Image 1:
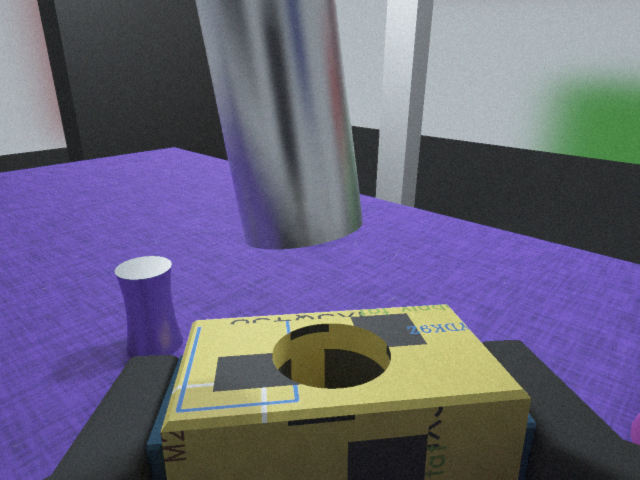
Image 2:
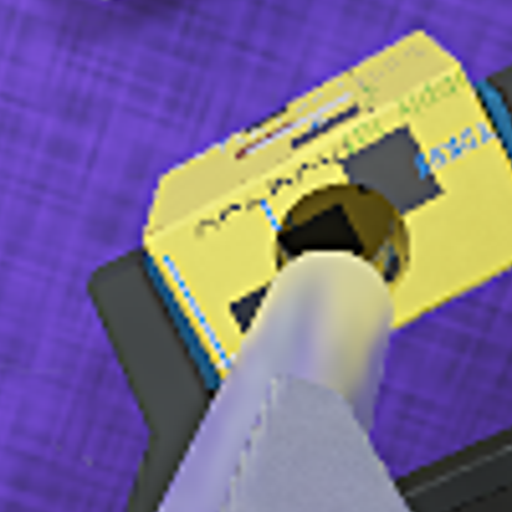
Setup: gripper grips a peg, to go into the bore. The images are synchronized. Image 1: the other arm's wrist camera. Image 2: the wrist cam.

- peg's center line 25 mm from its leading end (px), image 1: [272, 40]
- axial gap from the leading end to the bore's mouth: 21.5 mm
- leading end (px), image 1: [303, 229]
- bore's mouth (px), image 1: [331, 351]
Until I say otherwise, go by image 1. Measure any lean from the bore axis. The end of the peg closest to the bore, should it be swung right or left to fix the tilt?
It should be swung left.
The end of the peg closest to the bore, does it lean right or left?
It leans right.
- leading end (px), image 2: [328, 313]
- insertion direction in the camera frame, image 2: [0.02, -0.32, 0.95]
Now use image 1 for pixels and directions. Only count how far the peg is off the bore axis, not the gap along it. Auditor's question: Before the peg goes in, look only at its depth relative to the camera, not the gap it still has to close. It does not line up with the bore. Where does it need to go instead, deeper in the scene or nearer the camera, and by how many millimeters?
Deeper in the scene, 2.5 mm
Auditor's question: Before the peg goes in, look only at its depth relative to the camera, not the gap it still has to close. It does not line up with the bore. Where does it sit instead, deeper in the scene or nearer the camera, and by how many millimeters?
Nearer the camera, 2.5 mm
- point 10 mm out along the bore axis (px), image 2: [346, 265]
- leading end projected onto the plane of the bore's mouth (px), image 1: [306, 361]
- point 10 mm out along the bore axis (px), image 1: [331, 295]
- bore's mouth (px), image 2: [342, 250]
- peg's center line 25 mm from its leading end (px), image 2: [308, 370]
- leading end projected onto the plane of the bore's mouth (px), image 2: [322, 277]
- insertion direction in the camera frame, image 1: [0.01, 0.95, 0.31]
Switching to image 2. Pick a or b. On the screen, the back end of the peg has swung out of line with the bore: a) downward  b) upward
a
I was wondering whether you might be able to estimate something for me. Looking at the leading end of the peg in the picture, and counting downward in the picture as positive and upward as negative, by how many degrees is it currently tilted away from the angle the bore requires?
-2°
